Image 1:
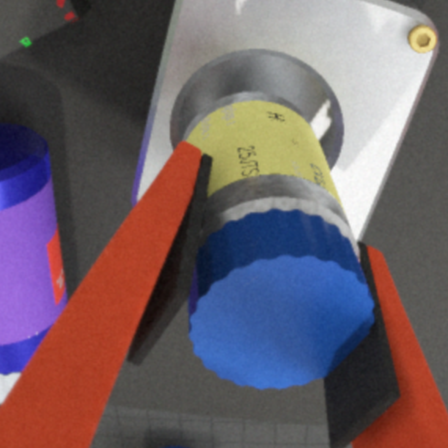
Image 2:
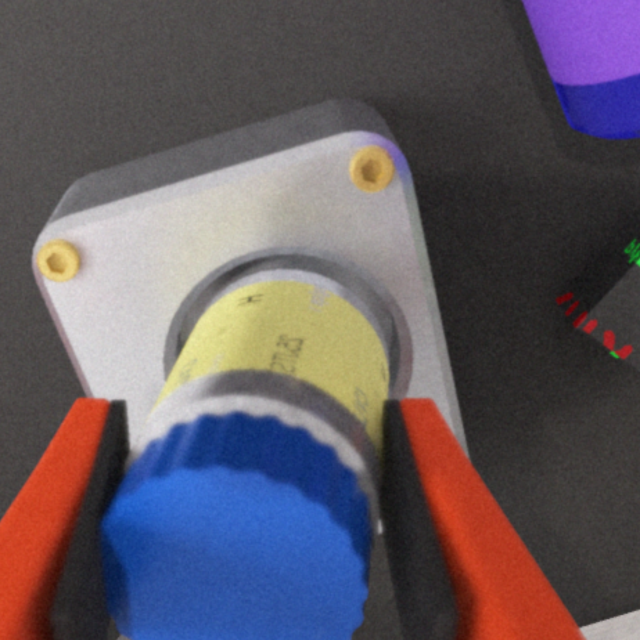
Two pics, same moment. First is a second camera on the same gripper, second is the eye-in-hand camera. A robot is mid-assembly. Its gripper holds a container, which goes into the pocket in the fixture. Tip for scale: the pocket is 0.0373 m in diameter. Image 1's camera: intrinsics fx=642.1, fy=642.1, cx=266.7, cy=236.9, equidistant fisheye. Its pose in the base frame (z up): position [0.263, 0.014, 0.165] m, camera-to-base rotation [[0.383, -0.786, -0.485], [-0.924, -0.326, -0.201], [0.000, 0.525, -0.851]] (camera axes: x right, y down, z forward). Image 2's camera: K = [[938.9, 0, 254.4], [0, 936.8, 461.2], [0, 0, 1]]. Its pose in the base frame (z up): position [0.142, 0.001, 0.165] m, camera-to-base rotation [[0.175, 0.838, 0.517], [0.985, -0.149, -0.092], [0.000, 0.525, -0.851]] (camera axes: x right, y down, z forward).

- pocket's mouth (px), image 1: [256, 133]
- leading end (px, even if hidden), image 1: [248, 150]
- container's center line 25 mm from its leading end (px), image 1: [260, 211]
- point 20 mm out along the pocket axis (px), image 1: [255, 170]
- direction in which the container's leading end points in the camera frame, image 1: [-0.12, -0.60, 0.79]
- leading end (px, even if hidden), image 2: [290, 359]
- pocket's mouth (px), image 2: [288, 367]
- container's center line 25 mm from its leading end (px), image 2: [268, 436]
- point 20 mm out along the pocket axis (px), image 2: [292, 427]
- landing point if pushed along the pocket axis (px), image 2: [289, 349]
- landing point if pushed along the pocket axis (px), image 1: [249, 143]
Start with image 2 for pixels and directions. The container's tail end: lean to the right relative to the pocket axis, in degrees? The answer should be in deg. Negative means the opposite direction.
-8
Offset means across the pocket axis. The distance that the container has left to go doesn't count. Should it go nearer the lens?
No
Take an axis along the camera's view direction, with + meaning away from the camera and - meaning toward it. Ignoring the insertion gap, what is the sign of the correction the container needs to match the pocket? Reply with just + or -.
+
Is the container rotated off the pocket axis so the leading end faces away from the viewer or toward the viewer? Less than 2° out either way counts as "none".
none
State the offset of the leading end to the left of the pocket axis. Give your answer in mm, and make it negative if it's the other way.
-0.4
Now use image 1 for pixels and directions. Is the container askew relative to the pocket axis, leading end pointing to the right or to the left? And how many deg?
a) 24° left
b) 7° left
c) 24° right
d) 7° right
b
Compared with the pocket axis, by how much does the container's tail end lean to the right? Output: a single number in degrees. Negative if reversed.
7
